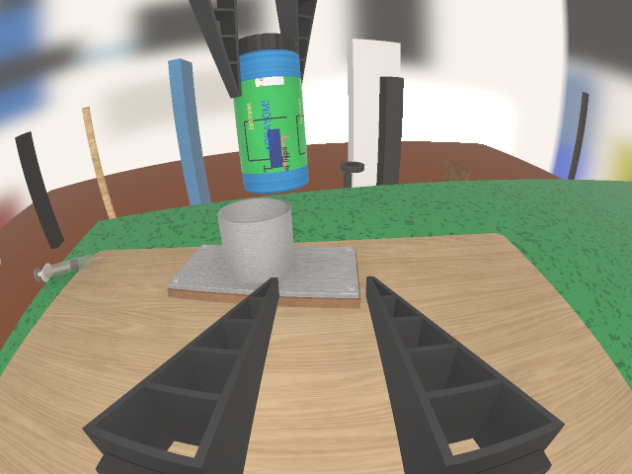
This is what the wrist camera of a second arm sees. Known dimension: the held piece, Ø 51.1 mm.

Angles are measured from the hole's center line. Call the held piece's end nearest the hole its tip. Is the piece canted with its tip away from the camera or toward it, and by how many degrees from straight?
Tip toward the camera, 2°

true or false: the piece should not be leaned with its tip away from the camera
false

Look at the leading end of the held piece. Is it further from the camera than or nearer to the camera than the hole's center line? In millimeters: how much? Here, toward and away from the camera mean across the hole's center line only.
Hard to tell from this view: somewhere between 2.0 mm further and 13.0 mm further. A closer look or another angle would help.

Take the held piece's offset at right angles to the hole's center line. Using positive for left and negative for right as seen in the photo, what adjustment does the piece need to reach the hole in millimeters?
+19.4 mm

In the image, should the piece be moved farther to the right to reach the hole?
No

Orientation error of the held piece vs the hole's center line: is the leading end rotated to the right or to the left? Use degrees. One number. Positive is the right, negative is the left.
2

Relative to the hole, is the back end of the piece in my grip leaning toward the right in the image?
No

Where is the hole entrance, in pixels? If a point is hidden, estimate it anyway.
[253, 208]

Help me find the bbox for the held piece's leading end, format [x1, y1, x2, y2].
[247, 178, 306, 193]

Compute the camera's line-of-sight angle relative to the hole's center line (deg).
71°

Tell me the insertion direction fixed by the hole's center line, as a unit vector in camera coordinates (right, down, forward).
[0.02, 0.90, 0.43]

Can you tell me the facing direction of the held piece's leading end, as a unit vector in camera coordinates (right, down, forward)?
[0.07, 0.91, 0.40]

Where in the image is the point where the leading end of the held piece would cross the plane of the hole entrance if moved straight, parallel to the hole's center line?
[278, 203]

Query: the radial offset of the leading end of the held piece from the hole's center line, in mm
20.7 mm

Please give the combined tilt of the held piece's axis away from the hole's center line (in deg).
3°
